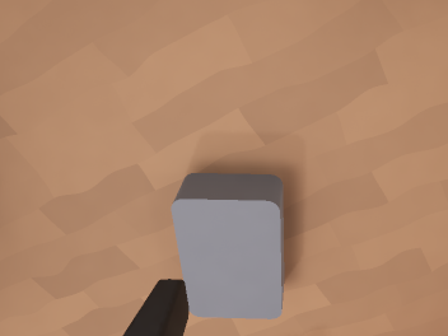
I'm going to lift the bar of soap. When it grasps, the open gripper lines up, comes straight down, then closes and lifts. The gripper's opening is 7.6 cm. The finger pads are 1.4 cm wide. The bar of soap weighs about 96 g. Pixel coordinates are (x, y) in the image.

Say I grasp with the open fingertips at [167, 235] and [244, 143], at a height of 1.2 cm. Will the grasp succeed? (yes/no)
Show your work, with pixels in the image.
Way in: clear.
The fingers overlap it by 1.4 cm from their tips.
They meet a corner or a slope.
That's too steep for friction to hold.
Answer: no
